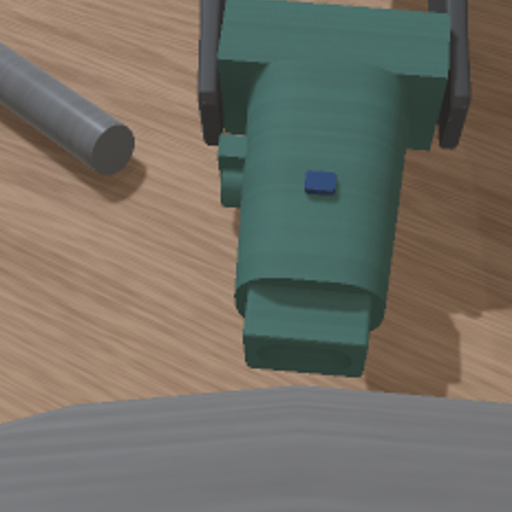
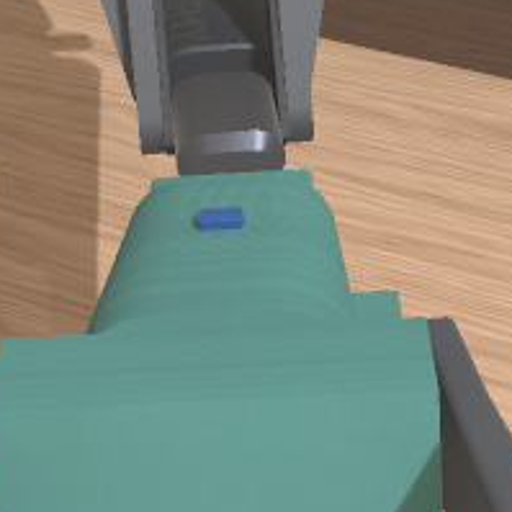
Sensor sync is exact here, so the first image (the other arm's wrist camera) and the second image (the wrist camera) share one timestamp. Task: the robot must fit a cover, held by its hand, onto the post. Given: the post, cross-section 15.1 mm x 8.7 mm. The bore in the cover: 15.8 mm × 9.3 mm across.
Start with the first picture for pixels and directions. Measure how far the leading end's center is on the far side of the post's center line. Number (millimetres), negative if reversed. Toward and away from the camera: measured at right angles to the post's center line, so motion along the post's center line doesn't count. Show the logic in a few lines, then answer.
The first picture: leading end at (304, 358), post at (299, 467)
The second picture: leading end at (235, 223), post at (232, 167)
Let g be the gap along the axis, d the offset away from the first picture's camera, and s the offset to the right in the first picture
s ≈ 0.8 mm
In the first picture it looks 18.0 mm out along the axis: 0.92 g - 0.39 d = 18.0
In the second picture it looks 7.0 mm out along the axis: 0.47 g + 0.88 d - 0.07 s = 7.0
Solving: g = 18.7 mm, d = -2.0 mm
So: -2.0
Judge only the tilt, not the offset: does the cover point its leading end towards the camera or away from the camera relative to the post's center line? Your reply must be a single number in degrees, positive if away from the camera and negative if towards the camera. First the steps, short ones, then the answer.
Leading end at (304, 358)
50 mm back along its center line: (329, 110)
If it were straight, that would be at (303, 134)
The difference has a component of 26.0 px towards the camera
At about 4.03 px/mm, that's 26.0 / 4.03 = 6.5 mm
Its back end leans asin(6.5 / 50) = 7° that way, so its leading end points away from the camera
So: 7
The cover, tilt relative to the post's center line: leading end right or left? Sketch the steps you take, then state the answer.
Leading end at (304, 358)
50 mm back along its center line: (329, 110)
If it were straight, that would be at (303, 134)
The difference has a component of 24.9 px right
At about 5.3 px/mm, that's 24.9 / 5.3 = 4.7 mm
Its back end leans asin(4.7 / 50) = 5° that way, so its leading end points left
So: left
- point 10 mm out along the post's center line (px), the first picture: (299, 410)
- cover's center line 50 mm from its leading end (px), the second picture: (220, 417)
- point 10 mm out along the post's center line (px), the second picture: (237, 202)
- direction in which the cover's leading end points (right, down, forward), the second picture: [0.06, -0.36, 0.93]
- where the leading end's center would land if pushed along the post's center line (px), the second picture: (225, 155)
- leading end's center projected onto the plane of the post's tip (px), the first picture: (304, 462)
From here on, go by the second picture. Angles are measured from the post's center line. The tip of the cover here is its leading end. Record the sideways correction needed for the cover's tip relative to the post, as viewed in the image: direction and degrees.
Left, 5°
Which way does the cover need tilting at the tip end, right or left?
Left
